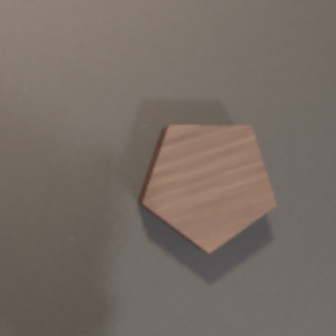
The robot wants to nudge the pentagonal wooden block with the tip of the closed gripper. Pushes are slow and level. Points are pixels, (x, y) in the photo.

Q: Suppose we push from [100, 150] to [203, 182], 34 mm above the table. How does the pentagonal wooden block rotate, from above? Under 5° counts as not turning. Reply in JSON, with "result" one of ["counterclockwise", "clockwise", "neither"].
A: {"result": "neither"}
